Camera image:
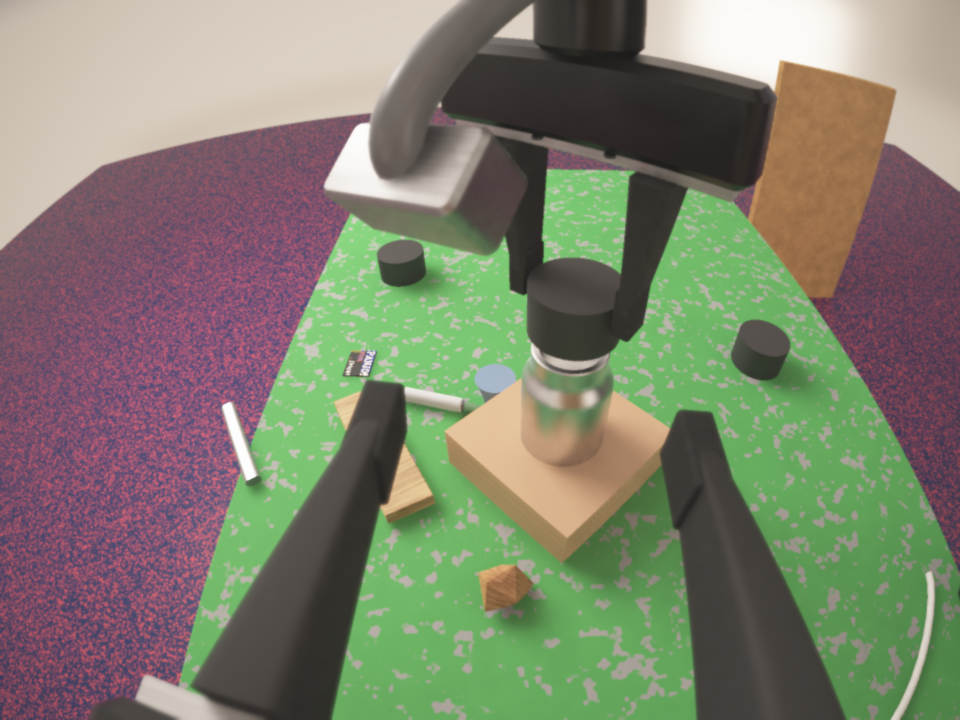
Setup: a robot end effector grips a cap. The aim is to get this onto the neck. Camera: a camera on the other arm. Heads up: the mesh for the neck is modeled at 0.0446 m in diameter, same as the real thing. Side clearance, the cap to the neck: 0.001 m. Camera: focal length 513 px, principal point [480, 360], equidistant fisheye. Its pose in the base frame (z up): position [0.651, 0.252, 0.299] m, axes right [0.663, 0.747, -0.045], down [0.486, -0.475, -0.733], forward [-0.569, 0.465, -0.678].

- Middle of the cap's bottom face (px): [573, 329]
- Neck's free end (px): [571, 347]
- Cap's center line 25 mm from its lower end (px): [577, 290]
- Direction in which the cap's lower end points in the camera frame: [0.04, 0.73, 0.68]
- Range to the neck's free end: 28.7 cm
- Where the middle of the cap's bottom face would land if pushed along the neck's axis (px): [571, 354]
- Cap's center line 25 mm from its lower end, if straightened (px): [577, 290]

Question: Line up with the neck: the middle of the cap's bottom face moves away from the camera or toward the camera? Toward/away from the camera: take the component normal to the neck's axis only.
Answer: Away

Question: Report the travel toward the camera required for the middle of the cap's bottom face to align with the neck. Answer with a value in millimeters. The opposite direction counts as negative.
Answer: -5.9

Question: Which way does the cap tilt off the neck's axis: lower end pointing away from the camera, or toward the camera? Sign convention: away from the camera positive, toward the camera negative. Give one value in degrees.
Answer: 0

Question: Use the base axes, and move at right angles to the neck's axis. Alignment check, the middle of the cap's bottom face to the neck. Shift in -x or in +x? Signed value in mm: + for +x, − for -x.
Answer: -3.9

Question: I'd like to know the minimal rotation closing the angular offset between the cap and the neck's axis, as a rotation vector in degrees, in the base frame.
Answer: [0, 0, 0]

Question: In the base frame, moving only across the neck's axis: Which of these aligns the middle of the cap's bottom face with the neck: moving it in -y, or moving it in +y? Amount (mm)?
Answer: +y, 4.5 mm

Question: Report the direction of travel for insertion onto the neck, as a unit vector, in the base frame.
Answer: [0.00, 0.00, -1.00]
